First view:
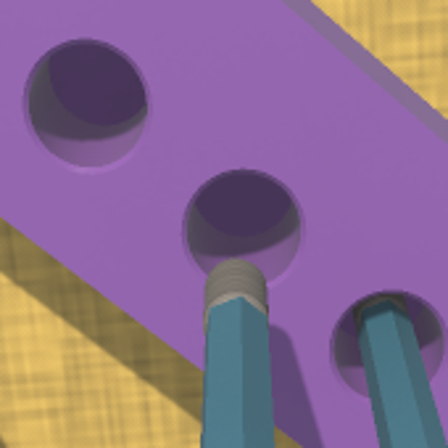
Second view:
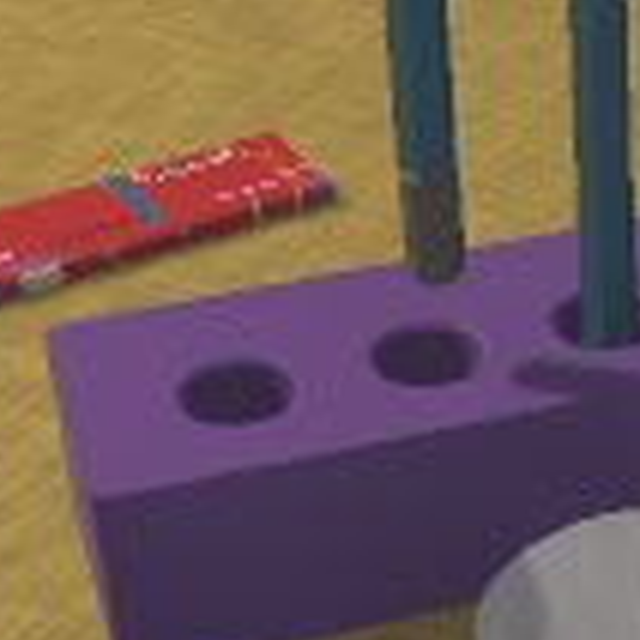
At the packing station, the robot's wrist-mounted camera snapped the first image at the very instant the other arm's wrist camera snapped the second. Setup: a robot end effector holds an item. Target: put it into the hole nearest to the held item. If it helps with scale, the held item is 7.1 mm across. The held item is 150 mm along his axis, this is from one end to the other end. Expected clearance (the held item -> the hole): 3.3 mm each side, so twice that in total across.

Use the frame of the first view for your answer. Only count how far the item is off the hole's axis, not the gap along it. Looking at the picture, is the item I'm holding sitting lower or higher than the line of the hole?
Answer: lower
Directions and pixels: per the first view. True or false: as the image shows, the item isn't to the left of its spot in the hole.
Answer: False
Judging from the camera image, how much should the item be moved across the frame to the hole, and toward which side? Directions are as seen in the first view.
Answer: 1 mm toward the right
